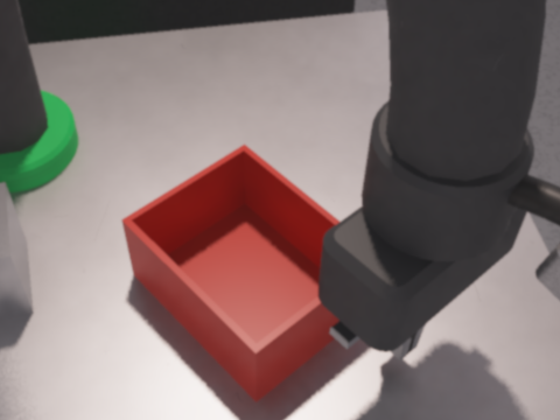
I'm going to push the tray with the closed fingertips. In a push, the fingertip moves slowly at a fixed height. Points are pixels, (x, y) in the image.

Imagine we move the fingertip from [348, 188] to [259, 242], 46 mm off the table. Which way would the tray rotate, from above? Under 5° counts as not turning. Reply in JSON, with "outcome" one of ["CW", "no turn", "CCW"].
{"outcome": "no turn"}
